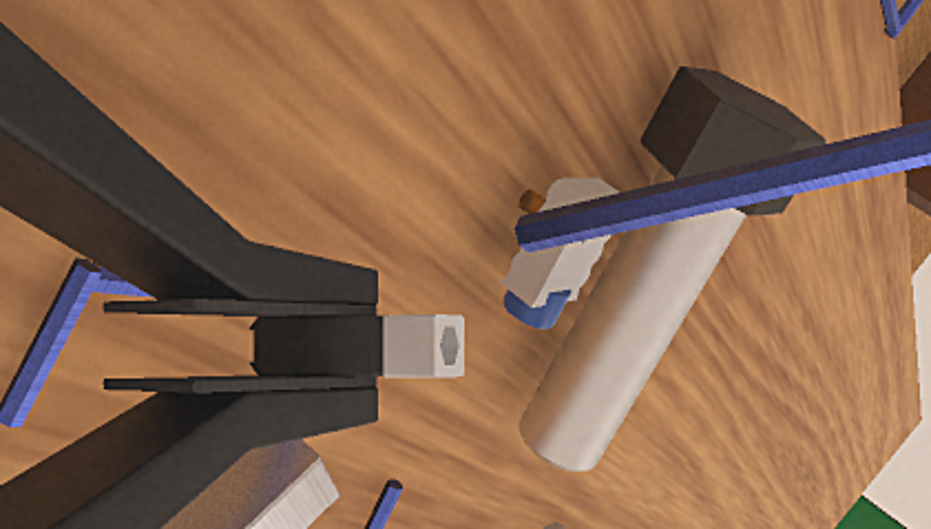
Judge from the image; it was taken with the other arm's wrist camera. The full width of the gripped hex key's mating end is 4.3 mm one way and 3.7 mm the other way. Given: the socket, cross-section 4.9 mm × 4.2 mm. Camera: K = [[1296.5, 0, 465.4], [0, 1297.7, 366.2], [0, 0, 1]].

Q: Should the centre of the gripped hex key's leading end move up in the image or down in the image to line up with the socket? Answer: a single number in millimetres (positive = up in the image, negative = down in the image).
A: -12.3
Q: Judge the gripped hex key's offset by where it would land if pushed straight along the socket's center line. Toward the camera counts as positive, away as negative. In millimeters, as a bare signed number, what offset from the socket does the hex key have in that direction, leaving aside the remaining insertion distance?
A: -12.7
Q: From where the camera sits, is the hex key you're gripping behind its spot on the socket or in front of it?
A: Behind
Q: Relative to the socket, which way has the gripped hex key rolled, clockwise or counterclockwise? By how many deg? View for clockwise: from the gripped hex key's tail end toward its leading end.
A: Unclear from this view: probably between 35° clockwise and 7° clockwise. I'd look again from closer, or from another side.
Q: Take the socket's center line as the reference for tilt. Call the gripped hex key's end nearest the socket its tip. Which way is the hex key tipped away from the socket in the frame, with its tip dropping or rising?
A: dropping
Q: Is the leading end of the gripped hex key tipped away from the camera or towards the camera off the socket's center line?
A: away
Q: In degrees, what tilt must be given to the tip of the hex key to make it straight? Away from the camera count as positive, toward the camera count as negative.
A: -4°
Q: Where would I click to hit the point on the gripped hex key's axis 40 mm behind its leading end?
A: (871, 155)
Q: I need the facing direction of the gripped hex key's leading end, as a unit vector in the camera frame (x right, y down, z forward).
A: [-0.86, 0.15, 0.49]
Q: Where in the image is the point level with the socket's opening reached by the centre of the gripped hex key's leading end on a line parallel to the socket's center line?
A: (494, 236)
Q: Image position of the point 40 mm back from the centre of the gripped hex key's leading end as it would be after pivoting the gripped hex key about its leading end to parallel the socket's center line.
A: (882, 221)
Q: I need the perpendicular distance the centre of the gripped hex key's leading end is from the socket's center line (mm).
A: 17.6 mm
